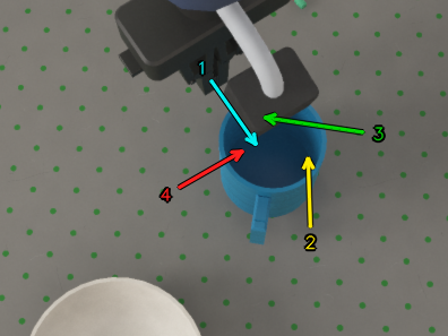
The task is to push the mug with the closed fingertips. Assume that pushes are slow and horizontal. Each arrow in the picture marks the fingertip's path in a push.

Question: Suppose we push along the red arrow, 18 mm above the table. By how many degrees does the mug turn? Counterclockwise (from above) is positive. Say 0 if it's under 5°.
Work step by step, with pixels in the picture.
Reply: The push goes from (179, 187) to (241, 151).
In the picture, it goes mostly right.
The center of mass is at (268, 166). Projected to the push's height, it's at (267, 172).
The push's line passes above the center of mass.
Pushing right, above the center of mass, turns it clockwise.
Answer: -44
